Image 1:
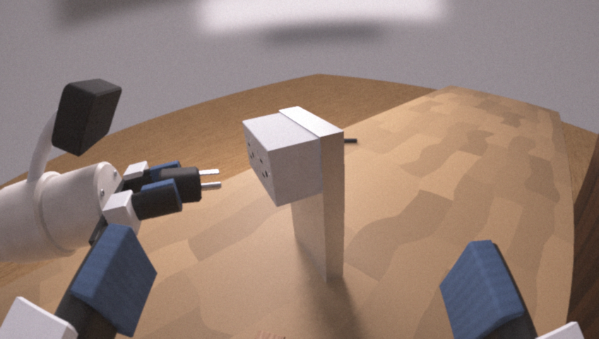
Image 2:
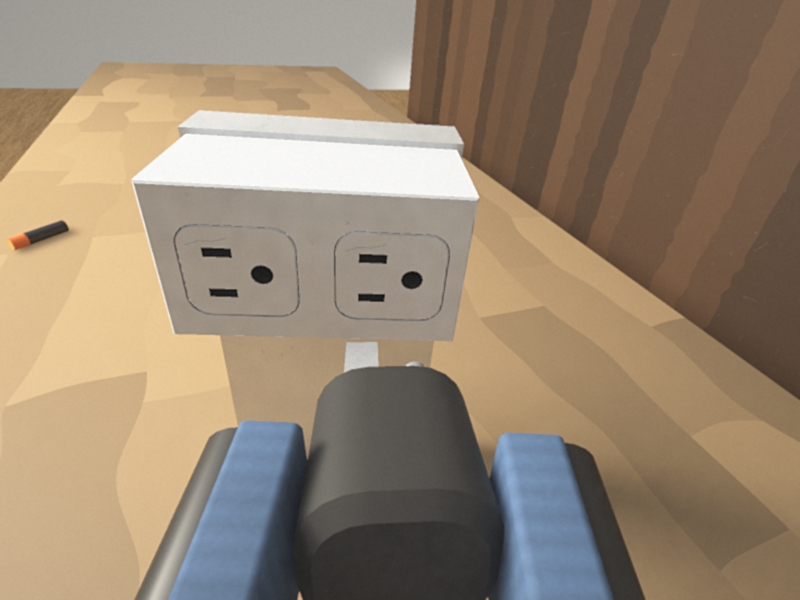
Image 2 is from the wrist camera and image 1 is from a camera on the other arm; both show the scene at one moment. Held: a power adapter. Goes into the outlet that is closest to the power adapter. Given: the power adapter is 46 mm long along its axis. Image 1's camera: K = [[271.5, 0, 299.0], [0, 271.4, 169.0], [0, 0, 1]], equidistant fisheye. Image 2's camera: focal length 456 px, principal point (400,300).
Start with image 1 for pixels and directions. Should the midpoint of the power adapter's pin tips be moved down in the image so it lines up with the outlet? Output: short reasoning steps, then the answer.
Tip at (219,181), outlet at (264,170)
Gap along the axis ≈ 35.6 mm
Pushed straight in, it lands at (263,169)
Its miss has a component of 1.0 px up in the image
Scale that way ≈ 1.27 px/mm
Offset = 1.0 / 1.27 = 0.8 mm
So: yes
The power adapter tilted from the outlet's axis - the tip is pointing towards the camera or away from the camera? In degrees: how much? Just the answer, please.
away, 6°
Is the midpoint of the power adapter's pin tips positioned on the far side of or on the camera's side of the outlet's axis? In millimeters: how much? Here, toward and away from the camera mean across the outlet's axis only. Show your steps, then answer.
Image 1: tip at (219,181), outlet at (264,170)
Image 2: tip at (386,370), outlet at (390,279)
Let g be the gap along the axis, d the offset away from image 1's camera, and s the offset downward in image 1
s ≈ -0.8 mm
In image 1 it looks 35.2 mm out along the axis: 0.98 g + 0.19 d = 35.2
In image 2 it looks -1.8 mm across the axis (right is positive): -0.93 d + 0.37 s = -1.8
Solving: g = 35.6 mm, d = 1.6 mm
So: far side, 1.6 mm
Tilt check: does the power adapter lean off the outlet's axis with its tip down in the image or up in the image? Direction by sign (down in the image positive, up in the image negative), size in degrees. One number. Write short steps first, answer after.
Tip at (219,181)
30 mm back along its center line: (181,185)
If it were straight, that would be at (182,192)
The difference has a component of 6.9 px up in the image
At about 1.33 px/mm, that's 6.9 / 1.33 = 5.2 mm
Its back end leans asin(5.2 / 30) = 10° that way, so its tip points down in the image
So: 10
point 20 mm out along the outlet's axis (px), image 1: (239,177)
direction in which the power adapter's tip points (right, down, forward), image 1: [0.91, -0.08, 0.41]
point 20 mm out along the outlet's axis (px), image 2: (393,324)
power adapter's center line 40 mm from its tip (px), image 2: (398,535)
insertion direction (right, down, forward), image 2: [-0.05, -0.58, 0.81]
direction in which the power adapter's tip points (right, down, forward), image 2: [-0.06, -0.41, 0.91]
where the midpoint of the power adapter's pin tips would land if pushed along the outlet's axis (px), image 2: (384,279)
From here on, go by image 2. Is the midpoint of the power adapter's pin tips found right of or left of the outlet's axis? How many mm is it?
left, 1.9 mm
